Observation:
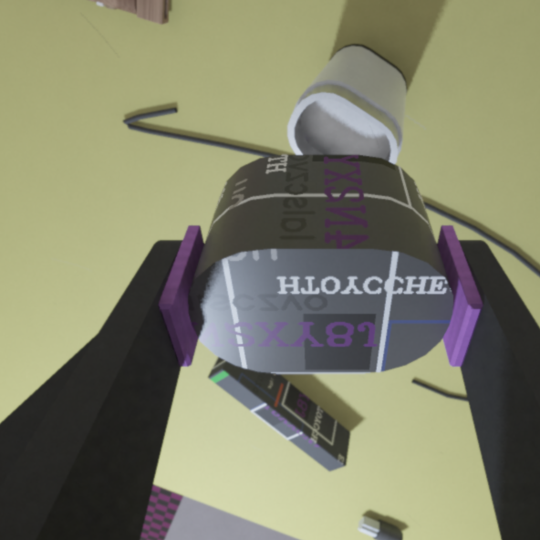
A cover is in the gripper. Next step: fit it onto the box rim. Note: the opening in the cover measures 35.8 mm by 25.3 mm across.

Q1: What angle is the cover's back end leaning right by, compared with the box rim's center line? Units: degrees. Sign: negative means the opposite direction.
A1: 12

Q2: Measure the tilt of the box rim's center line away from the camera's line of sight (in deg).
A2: 22

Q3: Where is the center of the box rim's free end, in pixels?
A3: [341, 143]

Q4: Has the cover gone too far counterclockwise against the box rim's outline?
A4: Yes

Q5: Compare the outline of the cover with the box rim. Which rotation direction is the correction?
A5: Clockwise

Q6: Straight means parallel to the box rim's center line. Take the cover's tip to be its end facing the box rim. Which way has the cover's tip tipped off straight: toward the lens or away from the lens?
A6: Toward the lens, by 3°.

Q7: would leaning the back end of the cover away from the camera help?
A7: no

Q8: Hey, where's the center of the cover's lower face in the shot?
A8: [320, 218]

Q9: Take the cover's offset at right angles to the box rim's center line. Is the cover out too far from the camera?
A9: No

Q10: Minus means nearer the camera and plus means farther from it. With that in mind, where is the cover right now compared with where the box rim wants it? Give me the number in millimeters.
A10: -6 mm

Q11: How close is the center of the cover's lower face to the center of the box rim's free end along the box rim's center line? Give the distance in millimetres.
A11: 53 mm

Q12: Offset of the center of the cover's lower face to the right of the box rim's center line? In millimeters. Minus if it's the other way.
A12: 2

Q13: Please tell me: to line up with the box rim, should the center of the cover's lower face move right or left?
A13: left

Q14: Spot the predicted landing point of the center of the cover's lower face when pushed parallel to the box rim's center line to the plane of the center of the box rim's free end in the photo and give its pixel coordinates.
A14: [354, 126]

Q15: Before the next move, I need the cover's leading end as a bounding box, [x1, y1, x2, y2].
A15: [219, 153, 421, 270]
